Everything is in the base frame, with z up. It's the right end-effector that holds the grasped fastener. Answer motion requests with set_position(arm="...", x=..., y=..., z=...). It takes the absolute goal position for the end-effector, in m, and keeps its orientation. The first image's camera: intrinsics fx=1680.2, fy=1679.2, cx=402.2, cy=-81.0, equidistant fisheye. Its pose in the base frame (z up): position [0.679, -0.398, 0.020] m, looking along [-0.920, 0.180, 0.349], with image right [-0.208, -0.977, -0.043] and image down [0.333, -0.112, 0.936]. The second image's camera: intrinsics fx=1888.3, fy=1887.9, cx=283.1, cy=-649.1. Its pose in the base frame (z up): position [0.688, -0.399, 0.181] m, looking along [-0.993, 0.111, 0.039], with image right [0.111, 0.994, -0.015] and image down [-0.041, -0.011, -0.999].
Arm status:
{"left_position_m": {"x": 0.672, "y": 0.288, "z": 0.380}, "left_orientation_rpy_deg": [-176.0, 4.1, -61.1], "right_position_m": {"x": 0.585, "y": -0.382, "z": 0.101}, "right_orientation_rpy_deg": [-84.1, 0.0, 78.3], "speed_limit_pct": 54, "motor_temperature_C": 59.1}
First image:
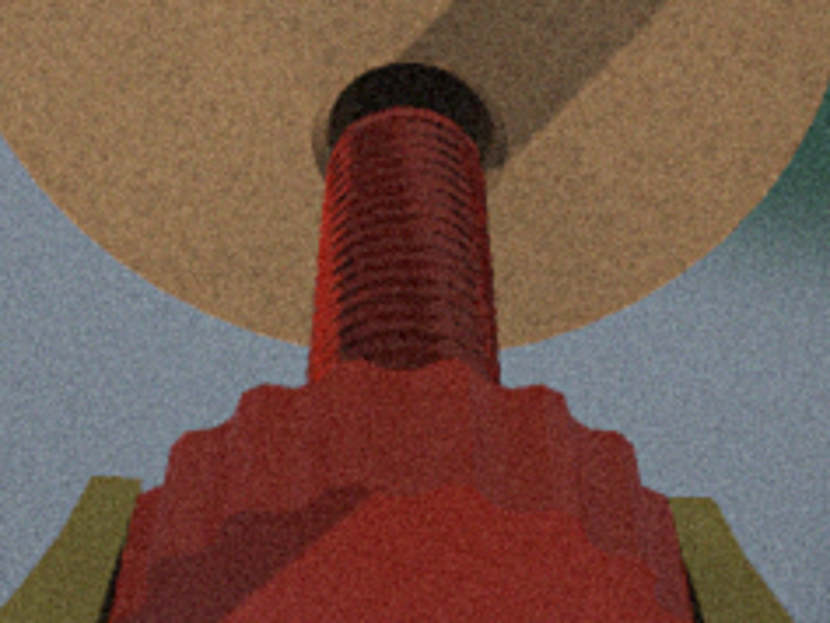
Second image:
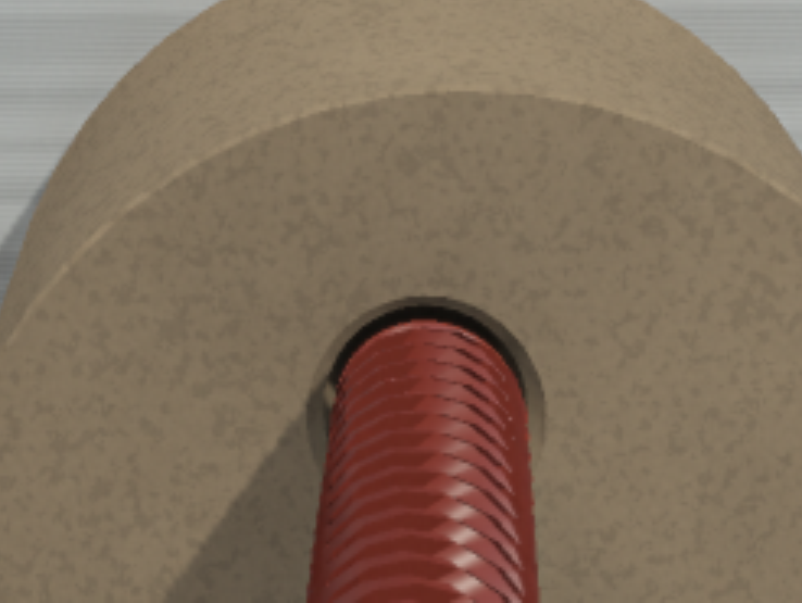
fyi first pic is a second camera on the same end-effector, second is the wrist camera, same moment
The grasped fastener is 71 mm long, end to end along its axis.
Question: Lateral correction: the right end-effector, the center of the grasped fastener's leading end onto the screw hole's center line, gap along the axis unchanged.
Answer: set_position(arm="right", x=0.585, y=-0.382, z=0.099)
